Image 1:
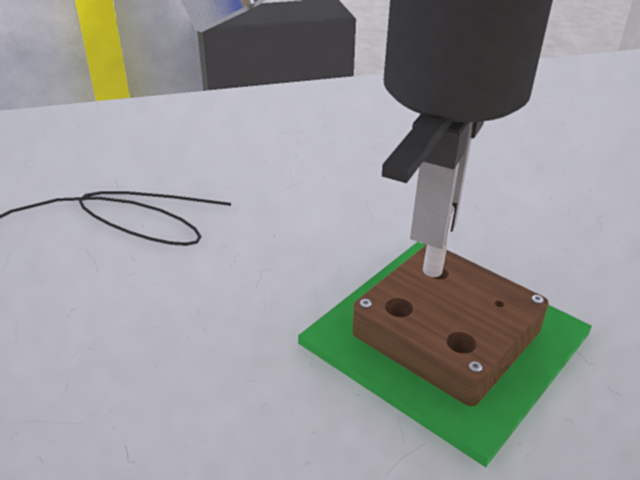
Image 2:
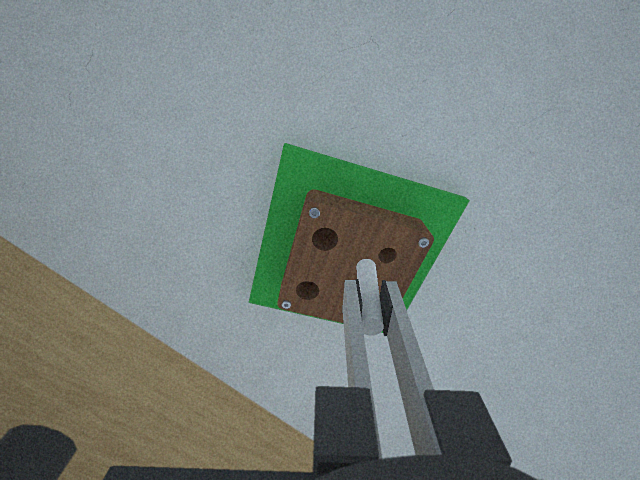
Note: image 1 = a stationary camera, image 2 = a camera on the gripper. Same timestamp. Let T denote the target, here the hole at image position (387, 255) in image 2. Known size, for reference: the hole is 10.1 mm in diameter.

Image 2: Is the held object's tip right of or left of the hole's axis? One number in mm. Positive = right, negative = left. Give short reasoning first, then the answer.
Tip at (366, 266), hole at (387, 255)
Gap along the axis ≈ 11.8 mm
Pushed straight in, it lands at (363, 254)
Its miss has a component of 22.9 px left
Scale that way ≈ 1.84 px/mm
Offset = 22.9 / 1.84 = 12.4 mm
Final answer: -12.4
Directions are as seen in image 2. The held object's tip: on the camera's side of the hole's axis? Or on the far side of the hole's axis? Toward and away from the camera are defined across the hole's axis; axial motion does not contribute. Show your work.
Image 2: tip at (366, 266), hole at (387, 255)
Image 1: tip at (432, 270), hole at (438, 273)
Let g be the gap along the axis, d the offset away from image 2's camera, and s the offset to the right in image 2
s ≈ -12.4 mm
In image 2 it looks 1.6 mm out along the axis: 0.56 g + 0.83 d + 0.06 s = 1.6
In image 1 it looks 0.9 mm out along the axis: 0.78 g + 0.09 d + 0.62 s = 0.9
Solving: g = 11.6 mm, d = -5.0 mm
Final answer: Camera's side
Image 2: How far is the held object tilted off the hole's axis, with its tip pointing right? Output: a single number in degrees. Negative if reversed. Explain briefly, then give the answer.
Tip at (366, 266)
30 mm back along its center line: (369, 308)
If it were straight, that would be at (375, 306)
The difference has a component of 6.4 px left
At about 2.37 px/mm, that's 6.4 / 2.37 = 2.7 mm
Its tail end leans asin(2.7 / 30) = 5° that way, so its tip points right
Final answer: 5
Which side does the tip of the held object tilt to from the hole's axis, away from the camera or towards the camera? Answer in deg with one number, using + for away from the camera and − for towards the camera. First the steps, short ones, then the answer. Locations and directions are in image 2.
If it were straight, the held object would be seen about 35° from end-on
It's seen about 36° from end-on
Its tail end leans 36 - 35 = 1° away from the camera, so its tip points towards the camera
Final answer: -1
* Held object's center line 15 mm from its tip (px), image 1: (436, 248)
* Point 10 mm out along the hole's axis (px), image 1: (441, 258)
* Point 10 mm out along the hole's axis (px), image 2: (391, 265)
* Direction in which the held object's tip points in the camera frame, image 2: [0.09, -0.51, 0.85]
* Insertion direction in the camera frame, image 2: [0.01, -0.48, 0.88]
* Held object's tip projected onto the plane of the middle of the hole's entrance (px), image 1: (430, 287)
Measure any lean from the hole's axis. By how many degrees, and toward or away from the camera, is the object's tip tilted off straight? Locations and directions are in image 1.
5 degrees, away from the camera.
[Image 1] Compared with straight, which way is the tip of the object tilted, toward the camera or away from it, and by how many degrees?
Away from the camera, 5°
